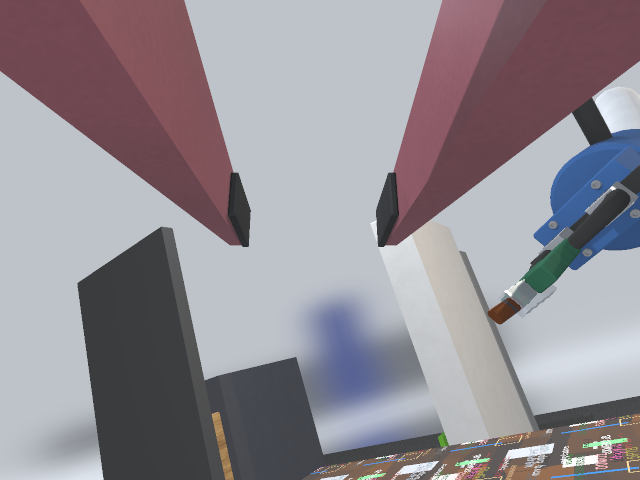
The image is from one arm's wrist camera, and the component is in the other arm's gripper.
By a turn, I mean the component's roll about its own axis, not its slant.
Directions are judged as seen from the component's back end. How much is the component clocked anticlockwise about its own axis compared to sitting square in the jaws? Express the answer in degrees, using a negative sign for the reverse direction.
-9

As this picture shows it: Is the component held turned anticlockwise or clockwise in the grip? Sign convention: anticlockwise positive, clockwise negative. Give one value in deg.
9
